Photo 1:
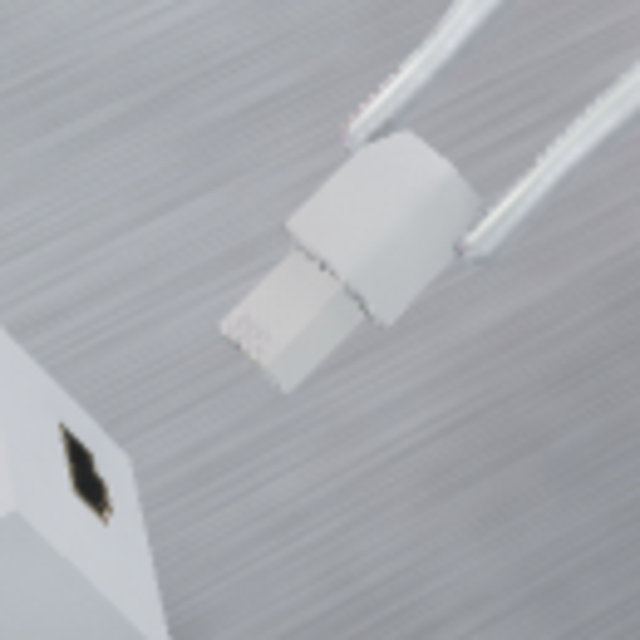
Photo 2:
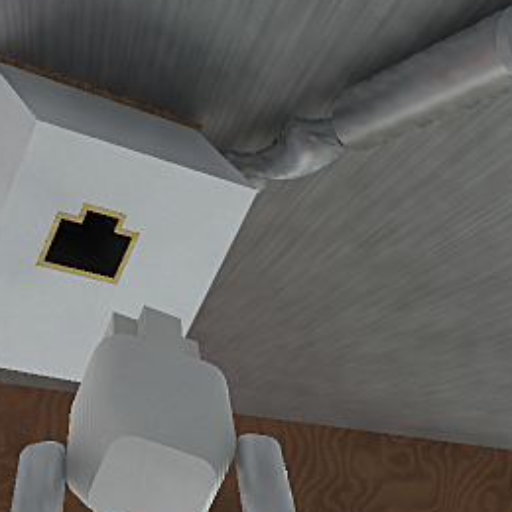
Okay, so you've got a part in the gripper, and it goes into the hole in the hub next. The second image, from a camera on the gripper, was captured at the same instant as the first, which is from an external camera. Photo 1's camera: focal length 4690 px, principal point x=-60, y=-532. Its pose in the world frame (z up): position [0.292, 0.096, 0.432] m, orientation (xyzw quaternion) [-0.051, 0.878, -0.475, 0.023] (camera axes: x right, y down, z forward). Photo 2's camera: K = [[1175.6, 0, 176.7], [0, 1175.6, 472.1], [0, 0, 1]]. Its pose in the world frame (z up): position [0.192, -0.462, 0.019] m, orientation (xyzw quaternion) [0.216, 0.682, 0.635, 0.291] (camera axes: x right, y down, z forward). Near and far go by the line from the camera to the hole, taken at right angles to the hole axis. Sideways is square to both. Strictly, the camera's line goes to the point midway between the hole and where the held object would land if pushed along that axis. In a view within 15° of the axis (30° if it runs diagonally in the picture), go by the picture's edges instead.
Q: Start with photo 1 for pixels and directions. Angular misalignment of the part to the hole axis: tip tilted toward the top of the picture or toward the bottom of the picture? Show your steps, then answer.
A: Tip at x=251, y=361
30 mm back along its center line: x=412, y=197
If it were straight, that would be at x=446, y=249
The difference has a component of 62.6 px toward the top of the picture
At about 7.83 px/mm, that's 62.6 / 7.83 = 8.0 mm
Its back end leans asin(8.0 / 30) = 15° that way, so its tip points toward the bottom of the picture
Final answer: Down
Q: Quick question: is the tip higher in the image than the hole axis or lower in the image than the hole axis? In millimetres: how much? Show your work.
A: Tip at x=251, y=361, hole at x=83, y=473
Gap along the axis ≈ 27.2 mm
Pushed straight in, it lands at x=78, y=460
Its miss has a component of 13.0 px toward the top of the picture
Scale that way ≈ 7.76 px/mm
Offset = 13.0 / 7.76 = 1.7 mm
Final answer: 1.7 mm higher
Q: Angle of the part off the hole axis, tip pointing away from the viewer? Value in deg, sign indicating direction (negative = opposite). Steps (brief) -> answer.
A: If it were straight, the part would be seen about 75° from end-on
It's seen about 93° from end-on
Its back end leans 93 - 75 = 18° away from the viewer, so its tip points toward the viewer
Final answer: -18
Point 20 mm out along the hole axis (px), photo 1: x=210, y=400
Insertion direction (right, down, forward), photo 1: [-0.82, 0.52, 0.22]
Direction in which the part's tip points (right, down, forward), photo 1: [-0.71, 0.69, -0.14]
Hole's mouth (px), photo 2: x=88, y=249
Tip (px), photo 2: x=146, y=348
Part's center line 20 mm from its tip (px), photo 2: x=149, y=418
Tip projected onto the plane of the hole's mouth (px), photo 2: x=76, y=249
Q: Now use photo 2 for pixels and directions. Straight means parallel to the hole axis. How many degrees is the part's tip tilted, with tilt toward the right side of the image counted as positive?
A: 13°
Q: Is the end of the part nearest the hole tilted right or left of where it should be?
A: right
